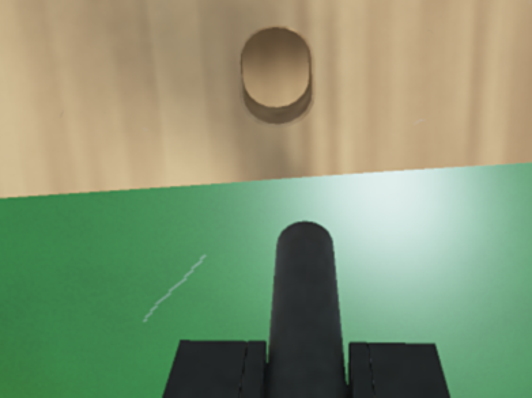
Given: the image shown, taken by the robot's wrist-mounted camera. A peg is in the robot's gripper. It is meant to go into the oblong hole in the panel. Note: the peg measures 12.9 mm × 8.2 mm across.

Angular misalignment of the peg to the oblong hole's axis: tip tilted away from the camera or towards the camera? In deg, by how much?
away, 7°
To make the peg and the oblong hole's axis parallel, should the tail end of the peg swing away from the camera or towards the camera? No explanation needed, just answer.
away
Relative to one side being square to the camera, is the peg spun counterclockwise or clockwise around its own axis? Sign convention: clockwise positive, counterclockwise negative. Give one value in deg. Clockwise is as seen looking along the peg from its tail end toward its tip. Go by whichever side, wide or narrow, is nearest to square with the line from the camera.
1
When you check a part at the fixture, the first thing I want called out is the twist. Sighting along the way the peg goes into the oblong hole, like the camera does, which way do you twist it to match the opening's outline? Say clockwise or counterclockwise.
counterclockwise
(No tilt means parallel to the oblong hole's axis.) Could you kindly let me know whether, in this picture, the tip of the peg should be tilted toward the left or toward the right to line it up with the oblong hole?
The tip should be tilted toward the left.
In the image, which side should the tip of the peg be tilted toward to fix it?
Left
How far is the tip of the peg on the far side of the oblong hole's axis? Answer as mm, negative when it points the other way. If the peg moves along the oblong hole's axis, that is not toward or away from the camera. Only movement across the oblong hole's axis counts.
25
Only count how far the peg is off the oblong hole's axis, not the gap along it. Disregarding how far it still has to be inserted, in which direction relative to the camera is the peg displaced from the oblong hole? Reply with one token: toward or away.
away
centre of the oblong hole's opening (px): [276, 78]
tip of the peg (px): [304, 262]
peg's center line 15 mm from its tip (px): [305, 326]
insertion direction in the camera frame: [-0.09, -0.34, 0.94]
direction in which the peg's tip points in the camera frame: [-0.02, -0.24, 0.97]
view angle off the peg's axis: 30°
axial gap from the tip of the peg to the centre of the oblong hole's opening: 8 mm
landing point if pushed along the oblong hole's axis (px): [300, 228]
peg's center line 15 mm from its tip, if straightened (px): [313, 337]
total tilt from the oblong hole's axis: 8°
